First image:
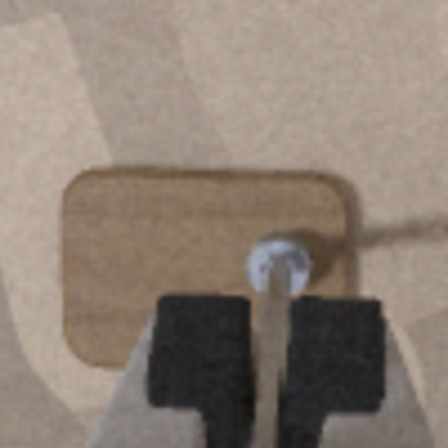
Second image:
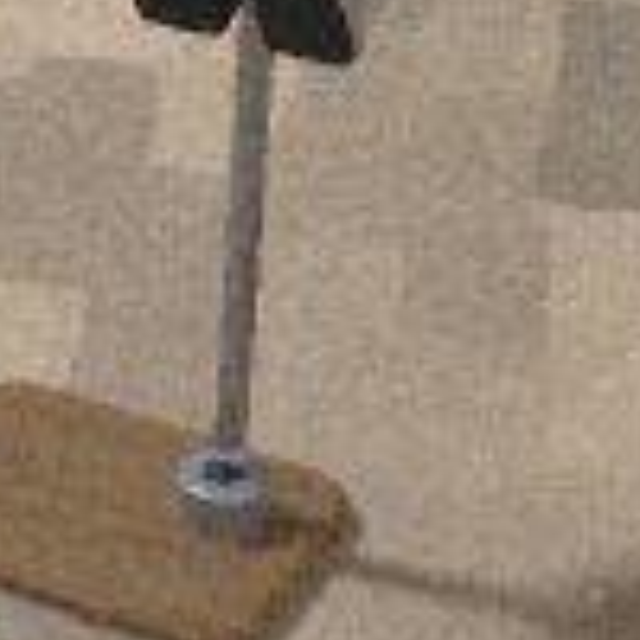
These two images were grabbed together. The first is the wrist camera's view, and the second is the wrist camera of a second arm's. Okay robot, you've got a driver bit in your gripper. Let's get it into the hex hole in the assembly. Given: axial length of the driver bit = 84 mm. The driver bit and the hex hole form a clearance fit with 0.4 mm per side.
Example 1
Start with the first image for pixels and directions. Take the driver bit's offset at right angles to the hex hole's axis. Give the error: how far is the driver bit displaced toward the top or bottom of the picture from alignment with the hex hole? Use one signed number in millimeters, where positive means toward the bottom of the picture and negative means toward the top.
-0.9 mm
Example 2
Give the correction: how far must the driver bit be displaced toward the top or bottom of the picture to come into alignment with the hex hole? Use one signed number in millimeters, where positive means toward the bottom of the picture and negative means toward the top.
+0.9 mm
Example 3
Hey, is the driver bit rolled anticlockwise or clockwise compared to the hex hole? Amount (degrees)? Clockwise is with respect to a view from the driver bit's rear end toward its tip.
Unclear from this view: probably between 18 deg clockwise and 24 deg anticlockwise. A closer look or another angle would help.
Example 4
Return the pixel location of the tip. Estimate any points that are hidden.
(277, 266)
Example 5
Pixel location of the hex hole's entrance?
(278, 269)
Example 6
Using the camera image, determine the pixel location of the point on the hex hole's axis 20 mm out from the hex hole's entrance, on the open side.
(272, 310)
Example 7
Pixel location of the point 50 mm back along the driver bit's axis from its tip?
(267, 404)
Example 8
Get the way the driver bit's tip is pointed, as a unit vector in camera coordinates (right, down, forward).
[-0.01, 0.00, 1.00]
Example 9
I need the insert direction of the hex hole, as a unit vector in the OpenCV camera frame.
[0.00, 0.01, 1.00]
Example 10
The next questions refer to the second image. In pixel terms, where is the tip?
(229, 444)
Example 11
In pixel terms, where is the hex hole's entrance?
(224, 470)
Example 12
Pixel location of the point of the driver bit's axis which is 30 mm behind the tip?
(249, 147)
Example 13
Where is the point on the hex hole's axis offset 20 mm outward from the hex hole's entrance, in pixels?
(234, 277)
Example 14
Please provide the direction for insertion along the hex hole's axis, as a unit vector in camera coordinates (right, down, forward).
[0.01, 0.86, 0.51]
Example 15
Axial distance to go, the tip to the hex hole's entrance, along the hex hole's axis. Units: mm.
2.2 mm
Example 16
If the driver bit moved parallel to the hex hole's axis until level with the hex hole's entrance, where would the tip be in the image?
(227, 465)
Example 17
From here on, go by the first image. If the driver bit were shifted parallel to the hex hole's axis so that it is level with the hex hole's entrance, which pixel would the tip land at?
(278, 262)
